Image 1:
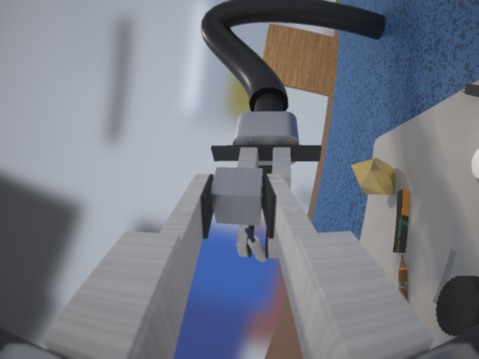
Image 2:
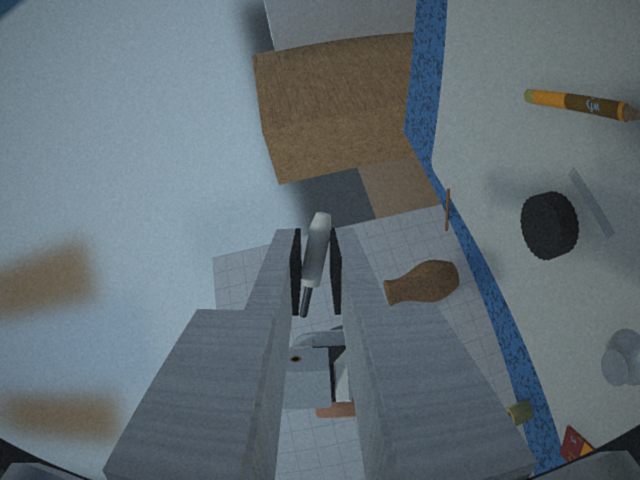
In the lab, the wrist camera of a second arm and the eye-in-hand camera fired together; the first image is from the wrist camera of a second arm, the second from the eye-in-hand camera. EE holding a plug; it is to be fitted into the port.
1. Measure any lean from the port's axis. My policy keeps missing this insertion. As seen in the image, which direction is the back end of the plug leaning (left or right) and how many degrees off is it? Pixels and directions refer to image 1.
Right, 14 degrees

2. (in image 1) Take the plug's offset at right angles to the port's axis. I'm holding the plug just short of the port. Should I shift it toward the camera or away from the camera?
I should shift it toward the camera.

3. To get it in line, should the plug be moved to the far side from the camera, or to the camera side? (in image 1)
To the camera side, 4.9 mm.

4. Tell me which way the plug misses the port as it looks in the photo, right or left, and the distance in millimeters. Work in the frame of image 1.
Right, 8.1 millimeters

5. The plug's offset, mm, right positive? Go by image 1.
8.1 mm

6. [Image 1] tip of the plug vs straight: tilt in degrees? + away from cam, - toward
+3°

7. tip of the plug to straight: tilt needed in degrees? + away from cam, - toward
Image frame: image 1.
-3°

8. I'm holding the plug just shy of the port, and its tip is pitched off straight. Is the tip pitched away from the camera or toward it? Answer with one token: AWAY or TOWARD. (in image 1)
AWAY
